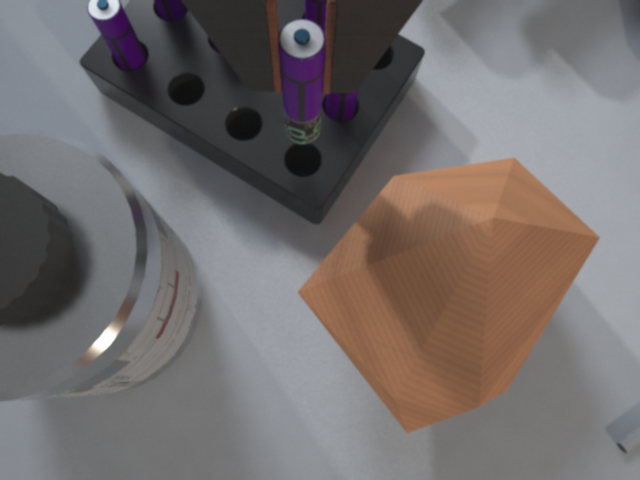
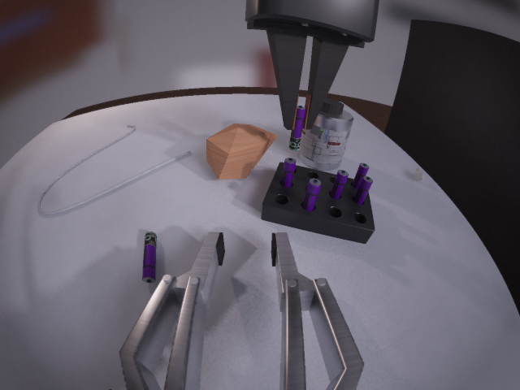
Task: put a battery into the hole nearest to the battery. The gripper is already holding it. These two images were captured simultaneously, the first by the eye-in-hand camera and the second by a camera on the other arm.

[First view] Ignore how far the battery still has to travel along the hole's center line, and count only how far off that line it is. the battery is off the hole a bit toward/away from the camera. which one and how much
toward, 1.0 mm

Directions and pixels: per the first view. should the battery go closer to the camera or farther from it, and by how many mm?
farther from the camera, 1.0 mm
